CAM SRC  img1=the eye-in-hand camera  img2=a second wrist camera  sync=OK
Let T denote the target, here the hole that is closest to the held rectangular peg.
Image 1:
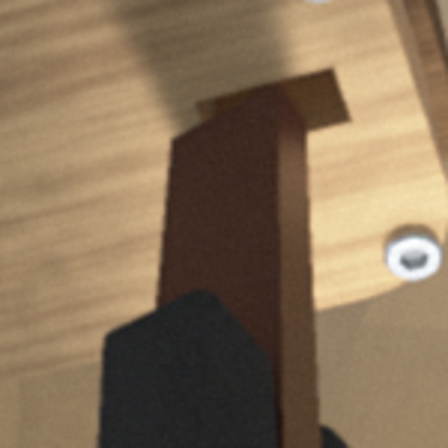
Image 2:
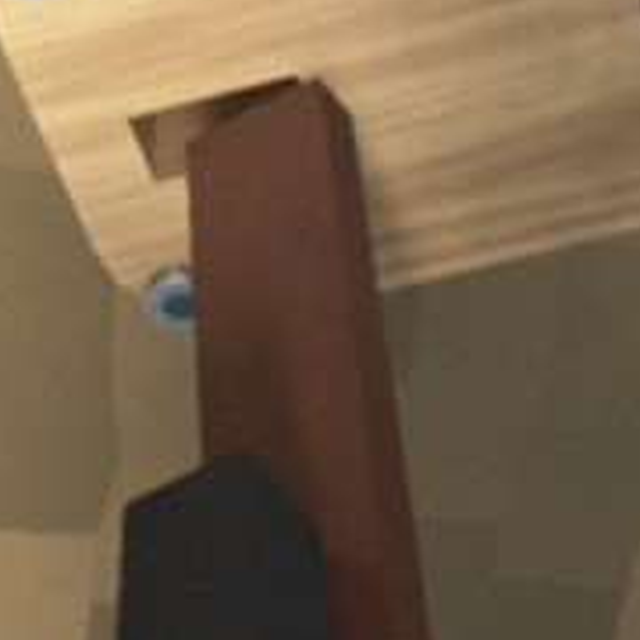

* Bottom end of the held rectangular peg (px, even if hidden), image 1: [238, 125]
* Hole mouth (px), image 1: [273, 111]
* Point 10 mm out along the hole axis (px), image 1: [278, 182]
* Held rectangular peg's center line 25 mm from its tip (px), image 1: [234, 295]
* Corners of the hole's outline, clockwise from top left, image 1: [194, 101], [333, 66], [352, 121], [215, 155]
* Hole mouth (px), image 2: [224, 129]
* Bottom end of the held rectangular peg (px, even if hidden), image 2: [267, 120]
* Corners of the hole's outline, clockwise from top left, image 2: [126, 118], [296, 73], [321, 140], [154, 183]
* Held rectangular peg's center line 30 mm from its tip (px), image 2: [300, 445]
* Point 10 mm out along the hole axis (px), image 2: [226, 214]
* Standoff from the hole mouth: 0.5 mm
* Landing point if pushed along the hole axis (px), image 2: [267, 116]
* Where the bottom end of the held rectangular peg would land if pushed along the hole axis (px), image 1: [238, 121]

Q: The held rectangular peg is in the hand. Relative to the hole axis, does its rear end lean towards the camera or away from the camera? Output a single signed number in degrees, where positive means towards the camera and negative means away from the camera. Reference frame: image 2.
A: -6

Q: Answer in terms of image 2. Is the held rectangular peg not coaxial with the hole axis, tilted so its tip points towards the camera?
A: Yes

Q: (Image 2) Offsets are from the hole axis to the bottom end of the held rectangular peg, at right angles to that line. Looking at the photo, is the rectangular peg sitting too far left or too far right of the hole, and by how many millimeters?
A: Too far right, 3.6 mm

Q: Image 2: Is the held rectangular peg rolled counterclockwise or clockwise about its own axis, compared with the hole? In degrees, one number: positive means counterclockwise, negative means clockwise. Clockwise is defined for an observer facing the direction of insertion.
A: 16

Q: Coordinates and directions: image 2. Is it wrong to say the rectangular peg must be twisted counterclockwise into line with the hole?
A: Yes

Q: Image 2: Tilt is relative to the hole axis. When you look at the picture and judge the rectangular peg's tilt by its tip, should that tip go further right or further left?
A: The tip should go further right.

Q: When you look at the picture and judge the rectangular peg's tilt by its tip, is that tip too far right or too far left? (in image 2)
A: The tip is too far left.

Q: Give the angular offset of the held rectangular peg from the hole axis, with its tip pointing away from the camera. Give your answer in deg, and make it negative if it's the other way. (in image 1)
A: 6
